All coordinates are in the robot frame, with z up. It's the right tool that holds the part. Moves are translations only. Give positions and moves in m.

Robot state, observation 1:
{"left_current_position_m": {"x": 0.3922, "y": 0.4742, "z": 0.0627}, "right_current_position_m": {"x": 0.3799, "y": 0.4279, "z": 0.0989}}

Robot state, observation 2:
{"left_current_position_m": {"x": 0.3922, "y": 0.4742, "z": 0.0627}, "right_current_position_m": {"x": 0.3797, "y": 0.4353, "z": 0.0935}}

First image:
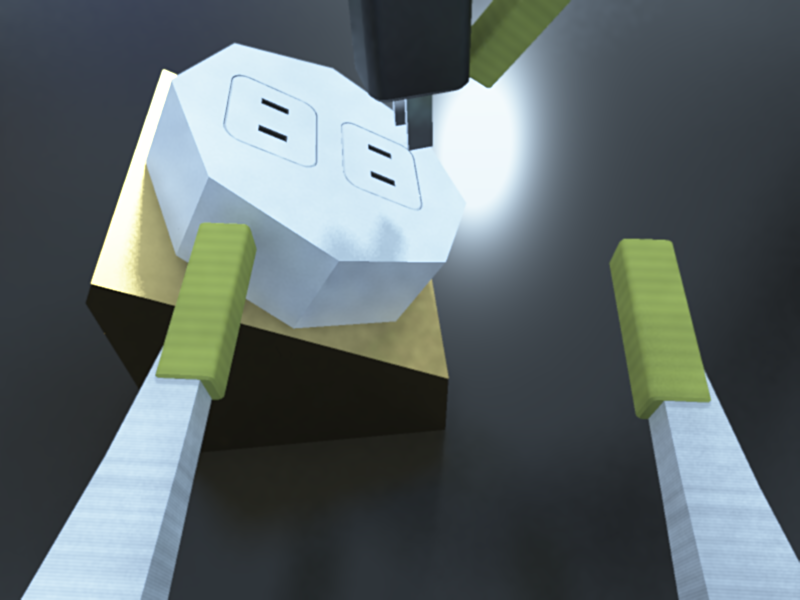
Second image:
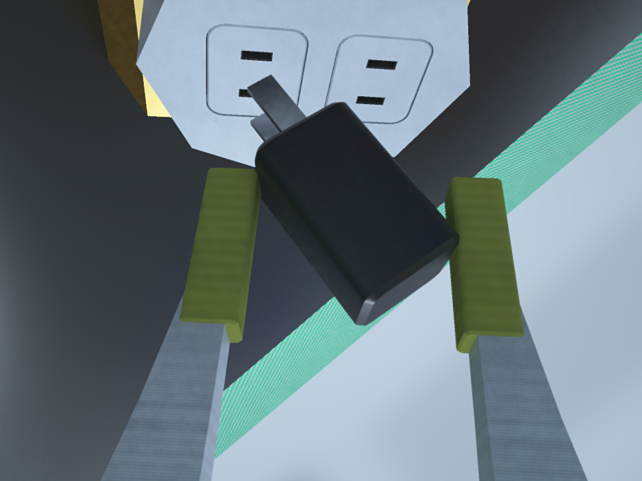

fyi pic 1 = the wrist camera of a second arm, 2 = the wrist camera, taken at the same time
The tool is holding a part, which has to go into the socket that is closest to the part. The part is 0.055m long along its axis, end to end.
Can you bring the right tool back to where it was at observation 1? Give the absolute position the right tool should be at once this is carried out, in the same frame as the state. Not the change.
{"x": 0.3799, "y": 0.4279, "z": 0.0989}
